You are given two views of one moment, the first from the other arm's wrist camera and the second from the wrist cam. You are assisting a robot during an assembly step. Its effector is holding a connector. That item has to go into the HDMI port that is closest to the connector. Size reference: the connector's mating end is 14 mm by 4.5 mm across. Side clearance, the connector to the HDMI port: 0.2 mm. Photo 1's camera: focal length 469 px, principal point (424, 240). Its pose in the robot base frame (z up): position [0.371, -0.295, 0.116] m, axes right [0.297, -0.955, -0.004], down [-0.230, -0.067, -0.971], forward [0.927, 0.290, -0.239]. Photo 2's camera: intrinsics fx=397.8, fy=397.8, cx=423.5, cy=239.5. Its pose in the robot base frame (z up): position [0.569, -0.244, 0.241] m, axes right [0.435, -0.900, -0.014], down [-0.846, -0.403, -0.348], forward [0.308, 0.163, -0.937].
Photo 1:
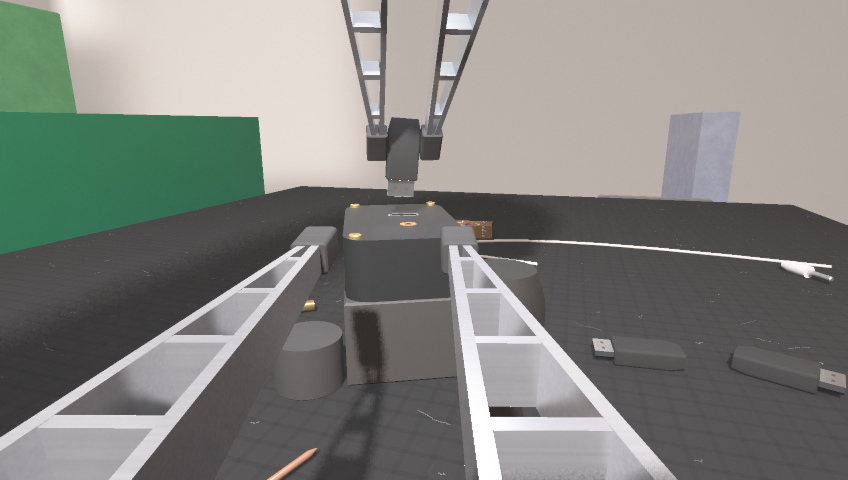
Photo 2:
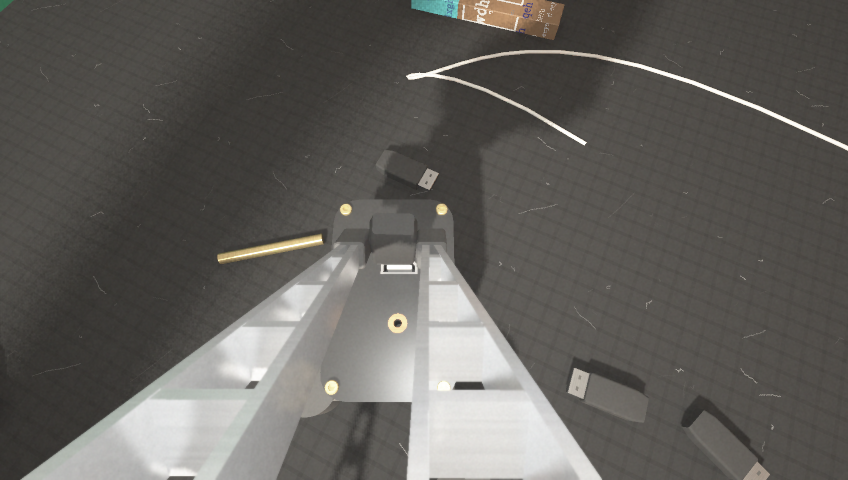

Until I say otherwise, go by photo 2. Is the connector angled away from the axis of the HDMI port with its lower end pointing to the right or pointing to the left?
left
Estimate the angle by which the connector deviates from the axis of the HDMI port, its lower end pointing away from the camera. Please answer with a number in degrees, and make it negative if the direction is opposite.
1.4
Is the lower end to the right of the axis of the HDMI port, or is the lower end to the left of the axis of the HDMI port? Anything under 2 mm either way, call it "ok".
ok
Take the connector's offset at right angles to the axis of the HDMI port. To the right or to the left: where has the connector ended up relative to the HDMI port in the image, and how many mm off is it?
To the left, 1.5 mm
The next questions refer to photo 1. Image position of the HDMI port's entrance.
(403, 214)
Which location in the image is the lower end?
(400, 196)
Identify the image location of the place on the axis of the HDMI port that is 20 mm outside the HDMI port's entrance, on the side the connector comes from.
(402, 177)
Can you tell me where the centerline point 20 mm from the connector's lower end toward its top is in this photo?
(402, 158)
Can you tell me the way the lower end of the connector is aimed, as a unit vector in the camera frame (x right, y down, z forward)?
[-0.08, 0.97, 0.23]
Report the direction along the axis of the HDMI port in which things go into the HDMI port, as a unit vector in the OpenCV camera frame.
[0.00, 0.97, 0.24]
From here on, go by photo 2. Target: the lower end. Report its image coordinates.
(393, 260)
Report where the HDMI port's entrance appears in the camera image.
(399, 266)
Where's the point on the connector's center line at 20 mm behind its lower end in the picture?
(393, 244)
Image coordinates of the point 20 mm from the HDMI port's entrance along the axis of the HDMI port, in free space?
(395, 252)
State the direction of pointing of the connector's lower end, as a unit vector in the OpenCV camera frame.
[-0.07, 0.34, 0.94]
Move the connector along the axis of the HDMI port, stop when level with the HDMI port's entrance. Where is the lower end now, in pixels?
(395, 266)
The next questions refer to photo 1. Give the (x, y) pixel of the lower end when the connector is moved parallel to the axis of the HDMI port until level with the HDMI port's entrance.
(400, 214)
